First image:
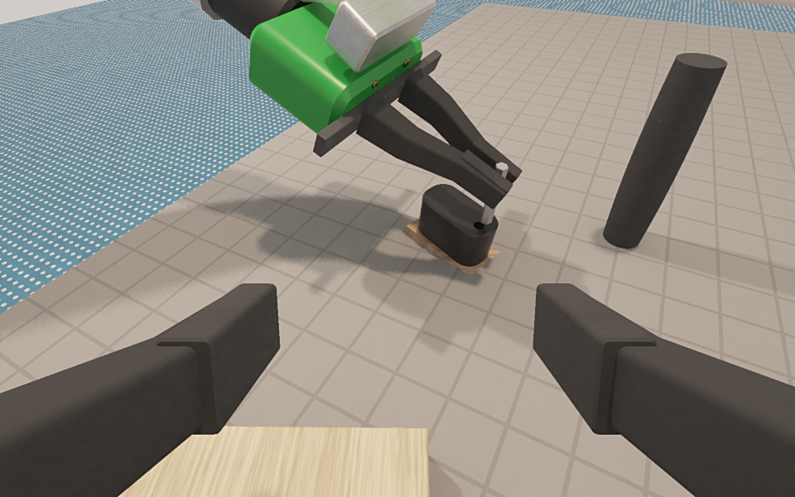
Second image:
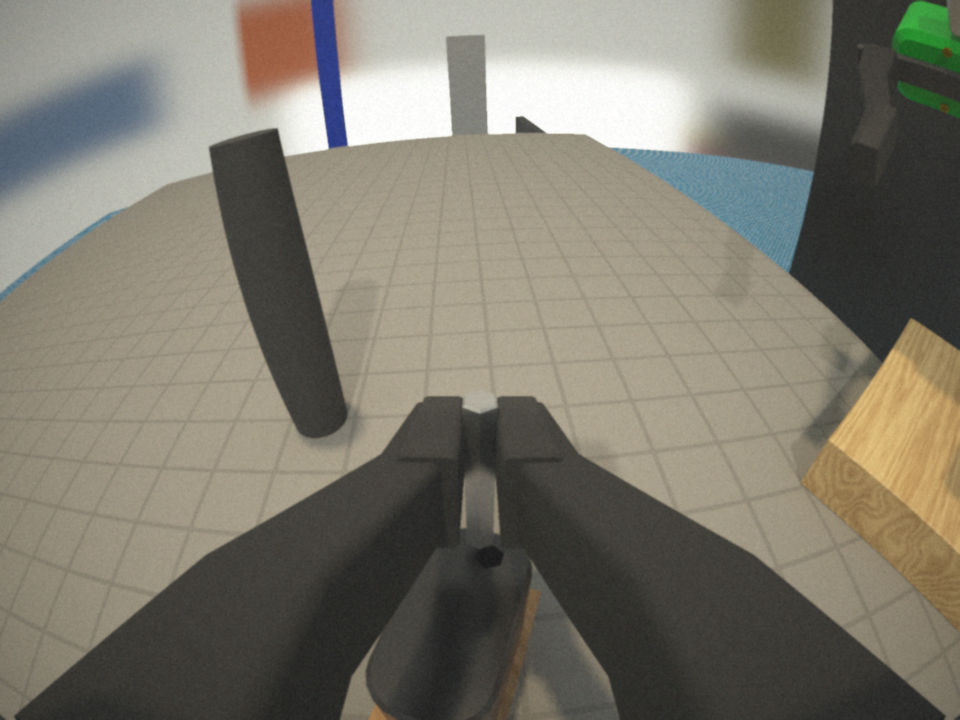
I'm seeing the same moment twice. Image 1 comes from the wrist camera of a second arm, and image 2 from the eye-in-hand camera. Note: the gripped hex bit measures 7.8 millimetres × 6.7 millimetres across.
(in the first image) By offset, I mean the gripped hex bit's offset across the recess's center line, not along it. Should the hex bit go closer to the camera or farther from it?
Closer
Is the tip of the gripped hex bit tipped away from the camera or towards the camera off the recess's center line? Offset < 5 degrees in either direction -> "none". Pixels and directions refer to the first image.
none
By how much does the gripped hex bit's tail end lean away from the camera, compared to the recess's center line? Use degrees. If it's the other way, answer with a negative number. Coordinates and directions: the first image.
0
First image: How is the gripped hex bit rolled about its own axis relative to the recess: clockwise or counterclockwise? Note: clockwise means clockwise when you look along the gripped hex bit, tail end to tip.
Counterclockwise
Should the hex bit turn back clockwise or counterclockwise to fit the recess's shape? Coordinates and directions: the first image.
clockwise
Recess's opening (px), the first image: (478, 225)
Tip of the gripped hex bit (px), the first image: (485, 220)
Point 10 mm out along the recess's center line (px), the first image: (482, 214)
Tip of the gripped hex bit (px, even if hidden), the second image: (480, 538)
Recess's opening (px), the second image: (489, 556)
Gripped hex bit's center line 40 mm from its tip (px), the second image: (480, 418)
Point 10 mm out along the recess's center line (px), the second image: (490, 533)
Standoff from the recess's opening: 4 mm
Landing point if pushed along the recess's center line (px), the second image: (479, 547)
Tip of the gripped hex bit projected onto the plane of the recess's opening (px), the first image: (484, 225)
